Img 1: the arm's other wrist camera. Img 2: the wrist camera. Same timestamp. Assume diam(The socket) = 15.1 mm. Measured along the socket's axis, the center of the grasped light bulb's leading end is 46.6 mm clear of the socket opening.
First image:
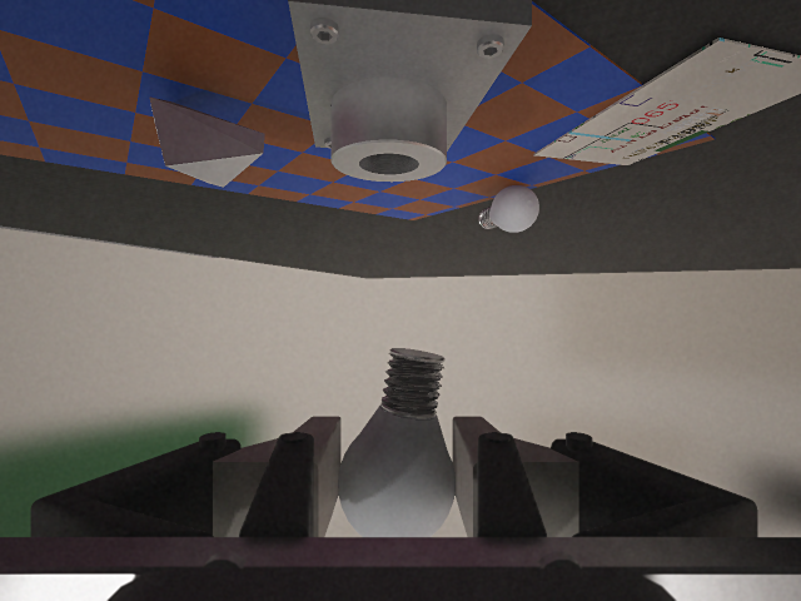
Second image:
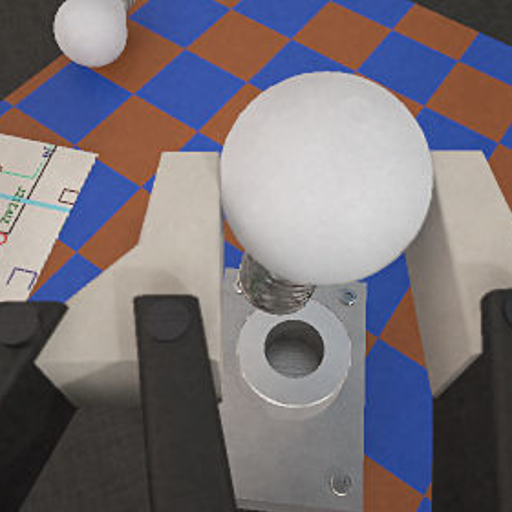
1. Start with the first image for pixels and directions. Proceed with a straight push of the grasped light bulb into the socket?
No. Swing the grasped light bulb's tail end 9.3° right, pivoting on its leading end. Shift the grasped light bulb 7 mm left and 4 mm farther from the camera. Then push it straight in.
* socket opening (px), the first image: (389, 164)
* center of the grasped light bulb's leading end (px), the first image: (417, 352)
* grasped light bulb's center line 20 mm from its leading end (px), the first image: (404, 435)
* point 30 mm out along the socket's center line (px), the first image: (389, 284)
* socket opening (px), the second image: (294, 348)
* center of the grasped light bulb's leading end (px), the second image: (275, 280)
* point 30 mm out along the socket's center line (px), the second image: (305, 298)
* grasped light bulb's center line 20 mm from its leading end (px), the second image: (303, 221)
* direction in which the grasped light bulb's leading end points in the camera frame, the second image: [-0.21, 0.52, 0.83]
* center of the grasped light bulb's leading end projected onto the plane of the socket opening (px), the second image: (266, 363)
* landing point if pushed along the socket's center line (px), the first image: (417, 159)
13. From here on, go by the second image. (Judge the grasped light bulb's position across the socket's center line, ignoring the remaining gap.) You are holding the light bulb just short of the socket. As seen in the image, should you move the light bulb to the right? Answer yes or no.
Yes
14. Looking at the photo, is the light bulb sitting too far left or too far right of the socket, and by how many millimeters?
Too far left, 6 mm
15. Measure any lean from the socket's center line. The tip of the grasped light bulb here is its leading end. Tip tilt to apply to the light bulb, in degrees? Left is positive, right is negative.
-9.2°
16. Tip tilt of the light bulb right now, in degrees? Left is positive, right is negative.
+9.2°
